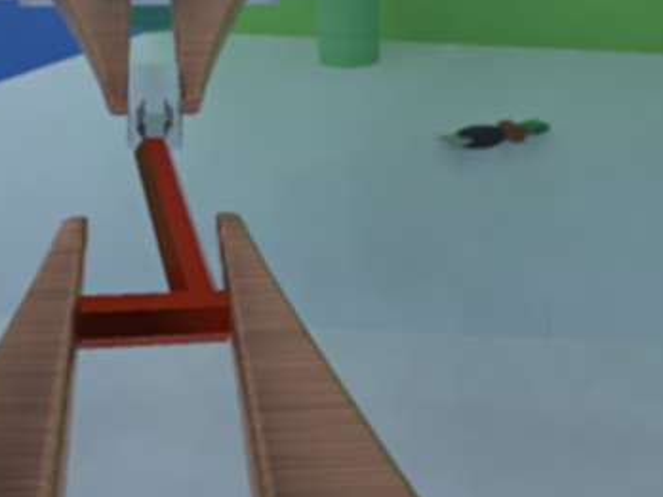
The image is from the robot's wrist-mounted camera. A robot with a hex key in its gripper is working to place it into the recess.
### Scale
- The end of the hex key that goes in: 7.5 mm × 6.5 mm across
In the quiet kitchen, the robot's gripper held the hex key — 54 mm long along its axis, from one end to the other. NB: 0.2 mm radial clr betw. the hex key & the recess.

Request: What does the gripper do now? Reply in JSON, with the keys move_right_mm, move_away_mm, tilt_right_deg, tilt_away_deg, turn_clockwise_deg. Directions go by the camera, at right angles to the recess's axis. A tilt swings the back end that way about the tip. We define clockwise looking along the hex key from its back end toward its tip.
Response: {"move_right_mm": 0.7, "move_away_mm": 1.5, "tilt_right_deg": -7, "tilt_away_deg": -1, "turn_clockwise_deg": -4}
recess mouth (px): (155, 129)
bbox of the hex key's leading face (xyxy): [136, 138, 167, 163]
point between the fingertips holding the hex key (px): (151, 224)
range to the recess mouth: 19.1 cm
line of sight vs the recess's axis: 27°
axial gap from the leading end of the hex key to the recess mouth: 12.1 mm
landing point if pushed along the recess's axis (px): (151, 122)
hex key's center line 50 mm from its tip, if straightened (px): (156, 316)
